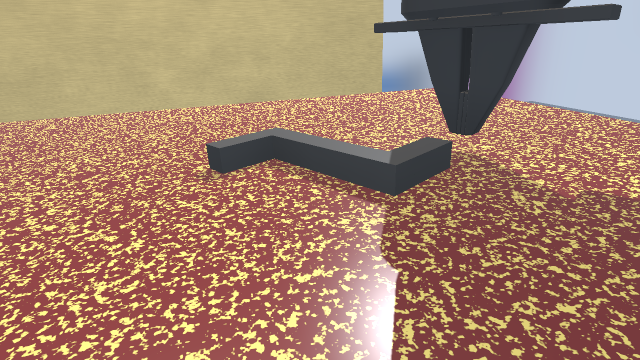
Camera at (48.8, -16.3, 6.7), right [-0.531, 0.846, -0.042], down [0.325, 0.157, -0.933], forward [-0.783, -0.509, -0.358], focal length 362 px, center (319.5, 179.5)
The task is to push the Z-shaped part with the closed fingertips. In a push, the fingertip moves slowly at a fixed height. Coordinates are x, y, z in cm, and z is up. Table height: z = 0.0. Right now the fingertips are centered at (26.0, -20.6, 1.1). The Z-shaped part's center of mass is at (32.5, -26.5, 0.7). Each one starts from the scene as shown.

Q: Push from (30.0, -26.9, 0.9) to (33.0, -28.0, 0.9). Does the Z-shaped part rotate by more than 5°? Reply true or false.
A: true

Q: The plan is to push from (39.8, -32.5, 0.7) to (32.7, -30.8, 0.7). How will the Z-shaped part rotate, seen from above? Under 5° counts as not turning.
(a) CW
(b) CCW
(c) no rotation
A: a

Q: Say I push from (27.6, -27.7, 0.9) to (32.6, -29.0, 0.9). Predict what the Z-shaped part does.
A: It slides, and turns counterclockwise by about 15° (seen from above).

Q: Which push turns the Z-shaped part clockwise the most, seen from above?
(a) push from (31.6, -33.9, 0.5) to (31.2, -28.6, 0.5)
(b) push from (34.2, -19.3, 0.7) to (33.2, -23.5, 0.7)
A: (a)

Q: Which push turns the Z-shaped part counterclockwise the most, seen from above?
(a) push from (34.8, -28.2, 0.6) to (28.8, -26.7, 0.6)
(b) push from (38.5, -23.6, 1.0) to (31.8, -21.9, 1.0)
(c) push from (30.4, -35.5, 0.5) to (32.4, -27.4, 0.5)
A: (b)

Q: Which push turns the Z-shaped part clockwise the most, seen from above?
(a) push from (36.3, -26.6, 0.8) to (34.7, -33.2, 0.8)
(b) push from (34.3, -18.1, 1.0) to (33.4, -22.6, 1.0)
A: (a)

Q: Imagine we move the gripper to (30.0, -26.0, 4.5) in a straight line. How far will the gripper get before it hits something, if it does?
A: All the way

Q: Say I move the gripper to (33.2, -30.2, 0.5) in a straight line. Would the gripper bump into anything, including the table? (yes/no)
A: yes

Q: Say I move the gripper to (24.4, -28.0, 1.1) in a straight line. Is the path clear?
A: Yes
